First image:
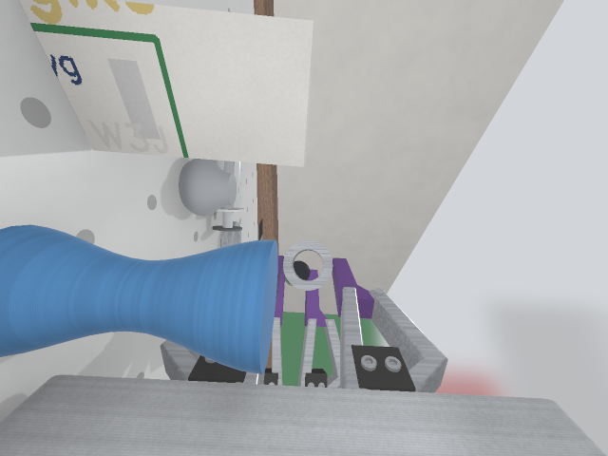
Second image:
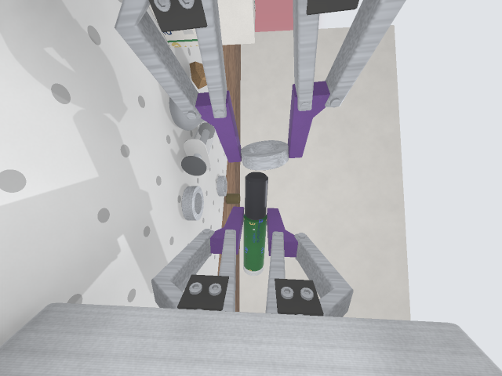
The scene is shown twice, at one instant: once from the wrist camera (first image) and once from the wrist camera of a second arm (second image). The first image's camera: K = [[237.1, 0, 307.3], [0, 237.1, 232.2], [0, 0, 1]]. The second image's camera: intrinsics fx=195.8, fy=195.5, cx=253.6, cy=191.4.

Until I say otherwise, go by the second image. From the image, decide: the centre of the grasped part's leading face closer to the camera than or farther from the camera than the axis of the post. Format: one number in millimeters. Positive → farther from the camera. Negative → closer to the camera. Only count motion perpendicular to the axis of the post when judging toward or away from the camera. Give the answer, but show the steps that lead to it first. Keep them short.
Leading end at (265, 160), post at (256, 175)
Gap along the axis ≈ 10.1 mm
Pushed straight on, it lands at (264, 173)
Its miss has a component of 2.3 px farther from the camera
Scale that way ≈ 0.5 px/mm
Offset = 2.3 / 0.5 = 4.6 mm
=> 4.6

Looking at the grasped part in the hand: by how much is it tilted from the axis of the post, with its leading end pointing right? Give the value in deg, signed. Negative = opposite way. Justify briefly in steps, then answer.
Leading end at (265, 160)
10 mm back along its center line: (264, 147)
If it were straight, that would be at (266, 147)
The difference has a component of 2.1 px left
At about 1.4 px/mm, that's 2.1 / 1.4 = 1.5 mm
Its tail end leans asin(1.5 / 10) = 9° that way, so its leading end points right
=> 9

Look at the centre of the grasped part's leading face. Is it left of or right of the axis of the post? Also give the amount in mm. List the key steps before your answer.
Leading end at (265, 160), post at (256, 175)
Gap along the axis ≈ 10.1 mm
Pushed straight on, it lands at (264, 173)
Its miss has a component of 7.8 px right
Scale that way ≈ 1.32 px/mm
Offset = 7.8 / 1.32 = 5.9 mm
=> Right, 5.9 mm

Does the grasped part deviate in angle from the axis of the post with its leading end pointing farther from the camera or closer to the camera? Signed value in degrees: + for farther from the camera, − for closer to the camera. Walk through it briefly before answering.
If it were straight, the grasped part would be seen about 72° from end-on
It's seen about 67° from end-on
Its tail end leans 72 - 67 = 5° closer to the camera, so its leading end points farther from the camera
=> 5

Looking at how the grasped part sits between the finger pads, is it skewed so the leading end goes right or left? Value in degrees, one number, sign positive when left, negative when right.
-2
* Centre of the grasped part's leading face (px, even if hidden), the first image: (308, 265)
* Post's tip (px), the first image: (298, 272)
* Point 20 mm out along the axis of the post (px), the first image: (301, 270)
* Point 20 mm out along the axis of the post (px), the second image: (257, 148)
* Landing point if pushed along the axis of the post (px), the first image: (306, 266)
